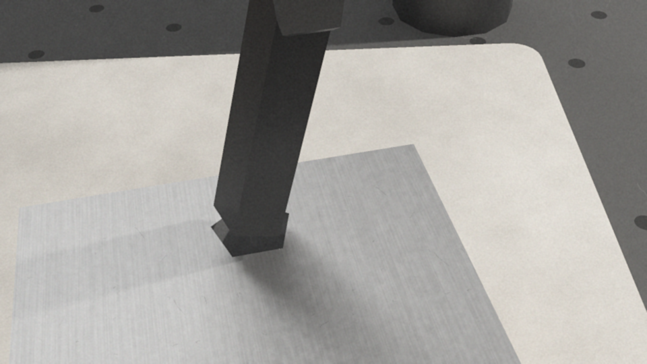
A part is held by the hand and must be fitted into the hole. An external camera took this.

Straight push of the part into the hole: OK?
Not yet. Swing the part's back end 13° left, pivoting on its tip. Shift the part 2 mm farther from the camera. Then slide it straight in.
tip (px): (251, 213)
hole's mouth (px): (252, 228)
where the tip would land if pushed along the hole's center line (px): (253, 233)
